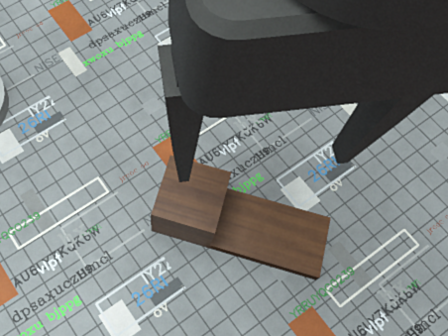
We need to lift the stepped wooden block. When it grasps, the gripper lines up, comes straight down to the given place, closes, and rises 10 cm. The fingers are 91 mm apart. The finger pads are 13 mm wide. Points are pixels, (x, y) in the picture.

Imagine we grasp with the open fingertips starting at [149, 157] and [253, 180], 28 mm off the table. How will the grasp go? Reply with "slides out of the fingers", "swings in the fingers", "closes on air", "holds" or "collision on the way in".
holds
